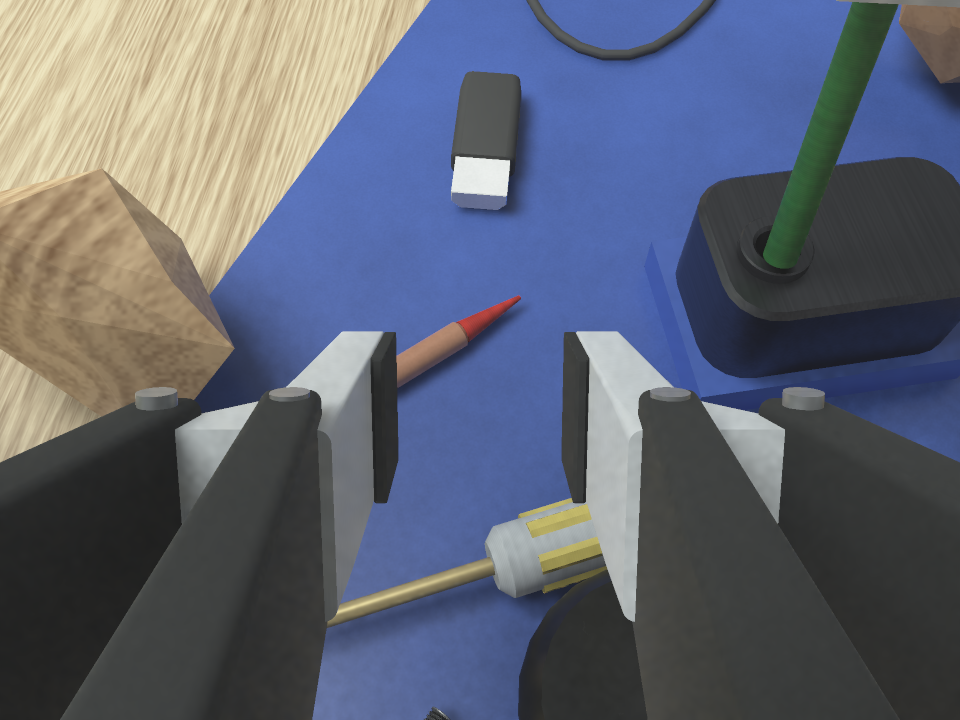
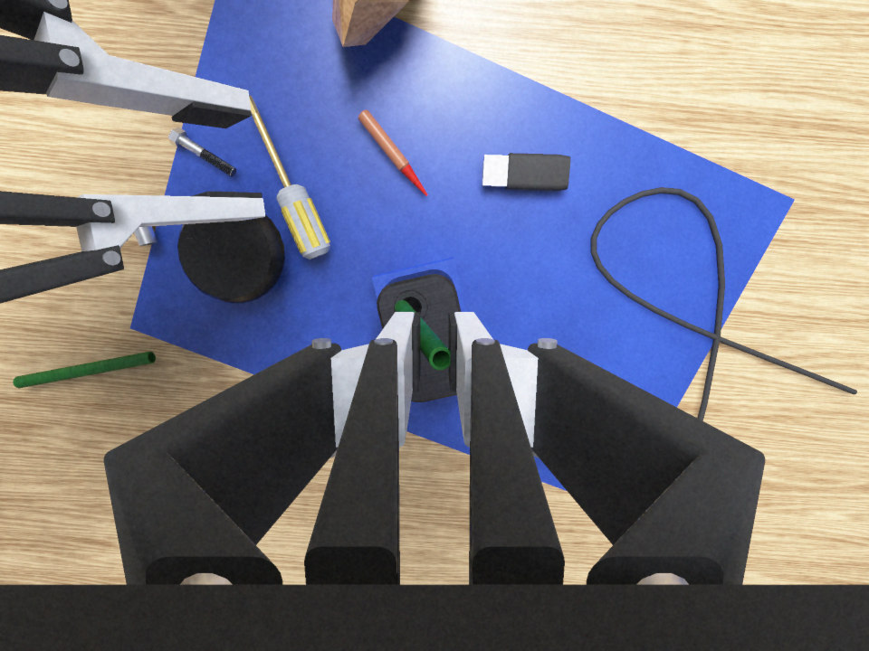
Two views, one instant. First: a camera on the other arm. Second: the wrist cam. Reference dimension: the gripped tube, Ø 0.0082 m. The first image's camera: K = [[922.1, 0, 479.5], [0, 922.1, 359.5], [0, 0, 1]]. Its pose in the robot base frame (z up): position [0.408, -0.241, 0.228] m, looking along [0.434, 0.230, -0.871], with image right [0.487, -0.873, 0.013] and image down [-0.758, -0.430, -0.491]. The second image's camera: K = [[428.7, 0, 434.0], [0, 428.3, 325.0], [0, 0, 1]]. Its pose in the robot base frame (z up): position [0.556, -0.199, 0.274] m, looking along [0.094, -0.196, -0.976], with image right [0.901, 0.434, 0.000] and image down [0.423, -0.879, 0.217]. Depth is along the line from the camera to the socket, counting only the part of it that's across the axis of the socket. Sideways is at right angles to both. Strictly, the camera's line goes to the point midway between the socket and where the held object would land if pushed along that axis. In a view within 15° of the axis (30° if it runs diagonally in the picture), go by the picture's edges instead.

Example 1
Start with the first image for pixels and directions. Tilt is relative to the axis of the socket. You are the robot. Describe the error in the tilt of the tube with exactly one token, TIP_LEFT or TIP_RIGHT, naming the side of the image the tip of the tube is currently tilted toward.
TIP_RIGHT
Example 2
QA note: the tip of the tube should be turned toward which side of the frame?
Left
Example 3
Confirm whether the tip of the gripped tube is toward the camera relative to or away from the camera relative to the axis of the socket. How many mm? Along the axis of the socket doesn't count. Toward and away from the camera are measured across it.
4.1 mm toward
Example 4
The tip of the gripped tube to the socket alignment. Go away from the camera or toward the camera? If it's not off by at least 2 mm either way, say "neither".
away
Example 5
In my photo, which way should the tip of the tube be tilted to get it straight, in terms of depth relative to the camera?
Away from the camera
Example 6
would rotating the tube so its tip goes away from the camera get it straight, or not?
yes
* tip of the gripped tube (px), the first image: (780, 257)
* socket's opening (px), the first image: (777, 244)
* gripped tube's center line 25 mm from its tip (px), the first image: (811, 172)
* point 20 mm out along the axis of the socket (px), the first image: (803, 191)
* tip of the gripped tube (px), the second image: (402, 307)
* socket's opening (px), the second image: (410, 307)
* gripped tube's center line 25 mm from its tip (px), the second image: (409, 317)
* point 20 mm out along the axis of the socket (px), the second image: (408, 314)
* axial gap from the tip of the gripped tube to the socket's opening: 1.0 mm
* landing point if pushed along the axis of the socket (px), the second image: (402, 307)
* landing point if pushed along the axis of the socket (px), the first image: (778, 259)
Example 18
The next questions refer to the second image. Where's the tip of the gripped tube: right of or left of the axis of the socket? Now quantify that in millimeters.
4.5 mm left
